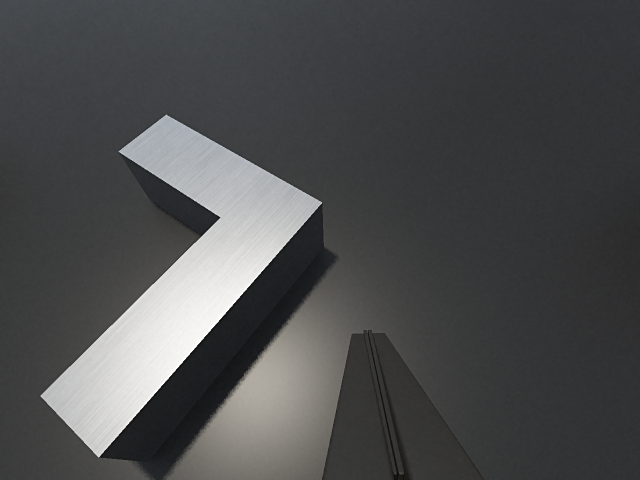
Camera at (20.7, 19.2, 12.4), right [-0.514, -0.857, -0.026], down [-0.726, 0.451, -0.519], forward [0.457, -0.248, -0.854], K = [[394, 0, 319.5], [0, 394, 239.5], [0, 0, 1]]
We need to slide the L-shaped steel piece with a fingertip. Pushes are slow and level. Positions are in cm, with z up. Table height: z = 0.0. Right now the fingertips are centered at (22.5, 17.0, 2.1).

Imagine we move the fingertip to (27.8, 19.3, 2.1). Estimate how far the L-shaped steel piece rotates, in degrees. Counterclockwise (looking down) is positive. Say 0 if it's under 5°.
0

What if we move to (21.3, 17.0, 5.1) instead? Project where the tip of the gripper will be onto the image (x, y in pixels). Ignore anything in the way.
(419, 373)
